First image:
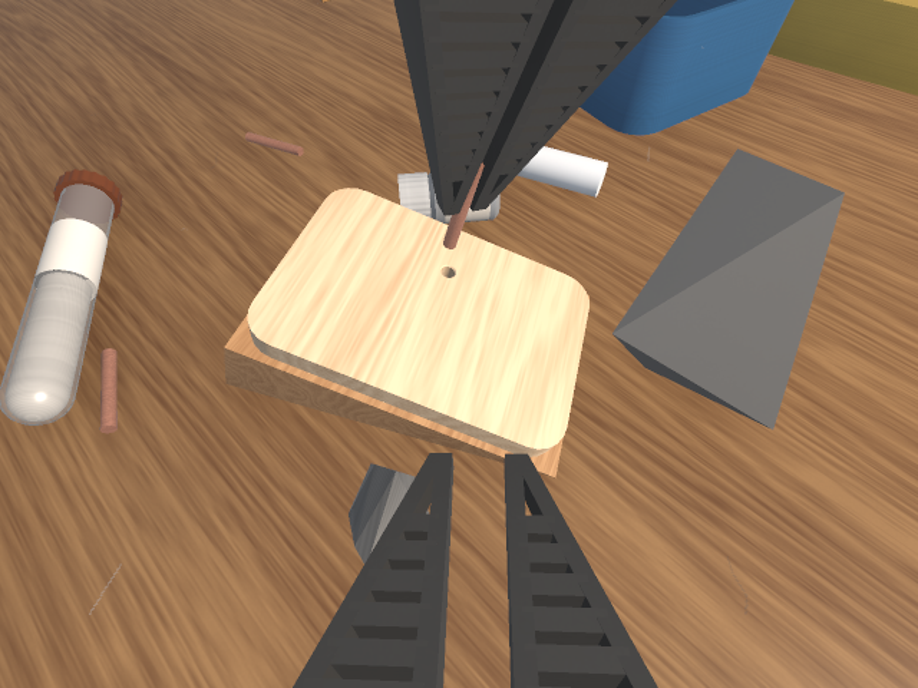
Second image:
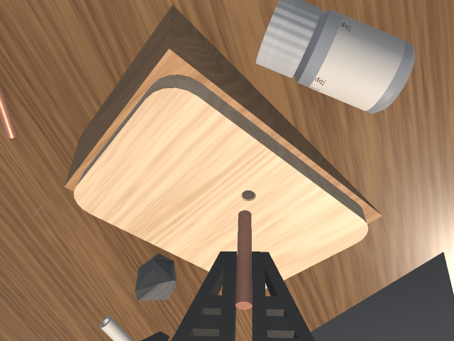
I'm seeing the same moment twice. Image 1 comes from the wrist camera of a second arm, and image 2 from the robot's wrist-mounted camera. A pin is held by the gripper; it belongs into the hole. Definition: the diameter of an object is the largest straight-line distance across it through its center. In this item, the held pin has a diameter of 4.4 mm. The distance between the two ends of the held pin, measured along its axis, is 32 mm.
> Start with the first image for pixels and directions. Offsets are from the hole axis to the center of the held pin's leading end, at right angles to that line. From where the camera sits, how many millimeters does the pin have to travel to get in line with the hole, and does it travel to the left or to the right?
2.6 mm, to the right

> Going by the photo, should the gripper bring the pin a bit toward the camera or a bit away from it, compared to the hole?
A bit toward the camera, 1.4 mm.
